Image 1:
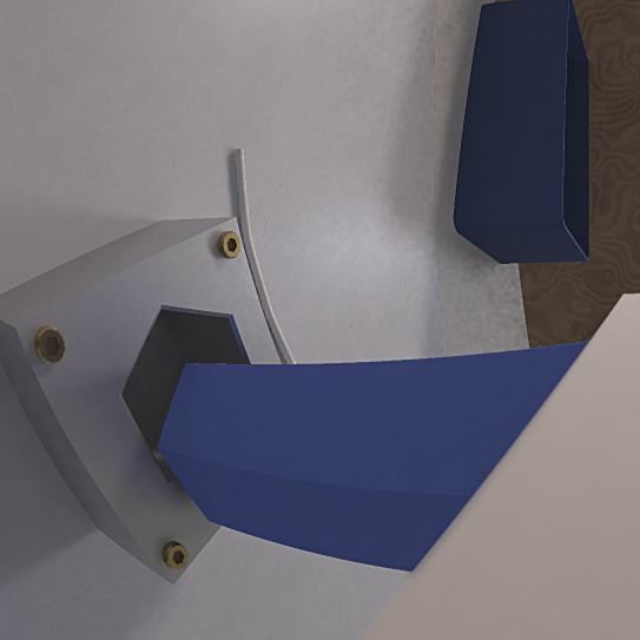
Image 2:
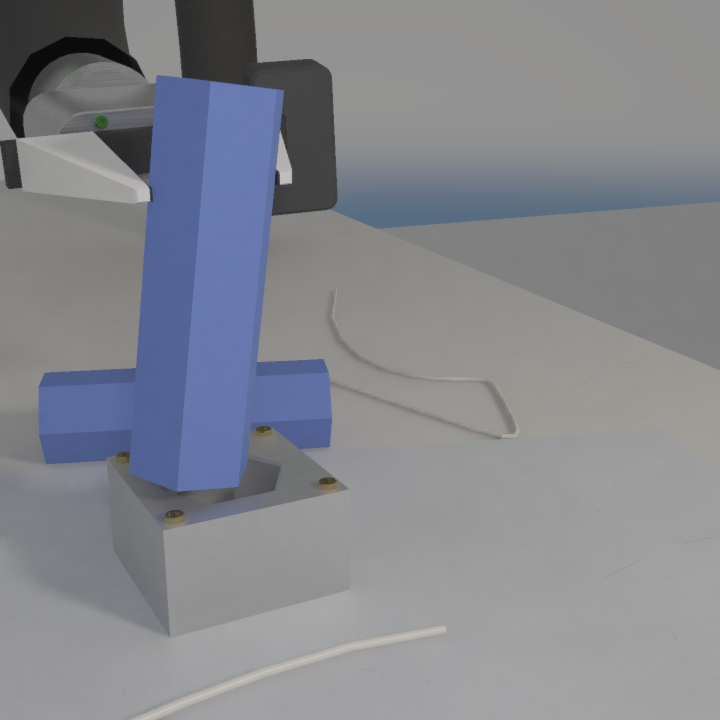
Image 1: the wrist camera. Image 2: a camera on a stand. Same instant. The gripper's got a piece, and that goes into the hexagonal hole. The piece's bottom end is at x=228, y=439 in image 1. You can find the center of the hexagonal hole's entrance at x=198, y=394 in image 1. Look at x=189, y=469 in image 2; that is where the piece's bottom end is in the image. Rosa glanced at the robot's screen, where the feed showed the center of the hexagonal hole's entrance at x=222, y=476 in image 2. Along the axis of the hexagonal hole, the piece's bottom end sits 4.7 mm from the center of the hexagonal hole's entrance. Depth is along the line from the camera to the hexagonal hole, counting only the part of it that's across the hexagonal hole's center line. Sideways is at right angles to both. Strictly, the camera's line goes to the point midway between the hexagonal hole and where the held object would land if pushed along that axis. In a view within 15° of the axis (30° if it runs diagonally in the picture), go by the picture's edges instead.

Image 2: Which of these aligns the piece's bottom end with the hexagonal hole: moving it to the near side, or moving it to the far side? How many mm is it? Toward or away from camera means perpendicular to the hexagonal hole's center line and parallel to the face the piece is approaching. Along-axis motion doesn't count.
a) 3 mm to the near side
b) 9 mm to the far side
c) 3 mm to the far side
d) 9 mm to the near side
c

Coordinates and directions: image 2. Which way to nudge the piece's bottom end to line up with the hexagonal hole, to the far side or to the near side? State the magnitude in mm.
far side, 3 mm

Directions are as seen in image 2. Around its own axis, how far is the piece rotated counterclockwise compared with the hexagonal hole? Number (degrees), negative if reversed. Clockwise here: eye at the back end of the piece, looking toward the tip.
0

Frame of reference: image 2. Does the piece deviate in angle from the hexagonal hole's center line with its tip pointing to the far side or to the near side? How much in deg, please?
near side, 2°

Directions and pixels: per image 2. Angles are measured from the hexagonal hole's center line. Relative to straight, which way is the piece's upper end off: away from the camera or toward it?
Its upper end is off away from the camera.

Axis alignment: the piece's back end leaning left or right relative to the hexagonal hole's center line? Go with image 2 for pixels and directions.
right

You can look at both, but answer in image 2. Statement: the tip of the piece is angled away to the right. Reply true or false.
false

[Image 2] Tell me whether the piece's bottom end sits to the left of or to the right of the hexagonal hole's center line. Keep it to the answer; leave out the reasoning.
left
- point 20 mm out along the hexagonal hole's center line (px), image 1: x=252, y=409
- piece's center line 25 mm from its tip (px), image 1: x=297, y=449
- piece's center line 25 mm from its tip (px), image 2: x=195, y=398
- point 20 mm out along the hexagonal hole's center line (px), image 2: x=220, y=421
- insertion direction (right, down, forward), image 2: [0.00, 0.95, 0.30]
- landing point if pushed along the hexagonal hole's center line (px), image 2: x=190, y=481
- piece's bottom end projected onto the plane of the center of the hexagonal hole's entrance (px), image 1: x=216, y=435

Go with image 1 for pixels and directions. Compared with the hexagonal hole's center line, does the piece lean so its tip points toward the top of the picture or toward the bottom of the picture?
down

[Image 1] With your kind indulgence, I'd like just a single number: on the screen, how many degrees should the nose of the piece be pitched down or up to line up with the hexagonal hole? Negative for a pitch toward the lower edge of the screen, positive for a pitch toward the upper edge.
+6°

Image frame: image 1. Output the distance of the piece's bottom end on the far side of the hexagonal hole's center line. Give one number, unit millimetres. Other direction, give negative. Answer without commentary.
8

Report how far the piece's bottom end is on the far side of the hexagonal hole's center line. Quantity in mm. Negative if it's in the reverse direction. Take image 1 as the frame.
8
